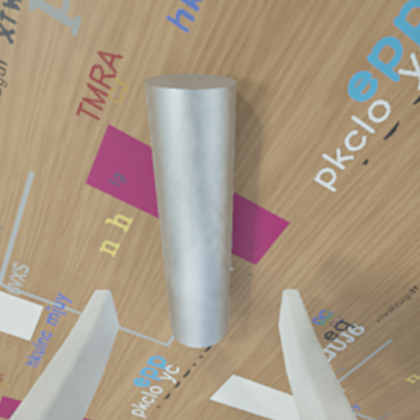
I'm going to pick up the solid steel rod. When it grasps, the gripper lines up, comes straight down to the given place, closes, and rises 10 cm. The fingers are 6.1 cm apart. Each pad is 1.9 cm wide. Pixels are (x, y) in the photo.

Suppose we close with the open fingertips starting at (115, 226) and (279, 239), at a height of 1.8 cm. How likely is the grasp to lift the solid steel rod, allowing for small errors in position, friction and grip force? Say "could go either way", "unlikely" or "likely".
could go either way
